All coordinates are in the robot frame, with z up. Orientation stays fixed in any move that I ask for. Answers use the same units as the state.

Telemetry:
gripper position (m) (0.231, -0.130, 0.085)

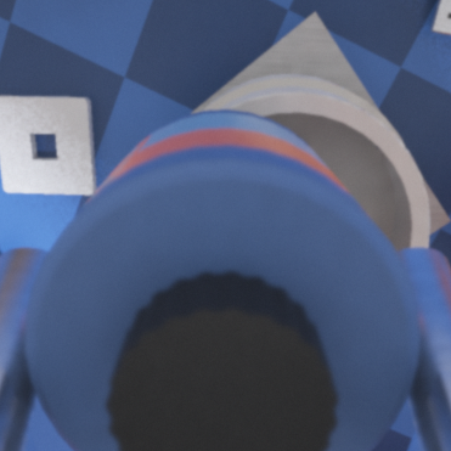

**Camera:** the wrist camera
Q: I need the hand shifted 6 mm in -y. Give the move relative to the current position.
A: (0.000, -0.006, 0.000)
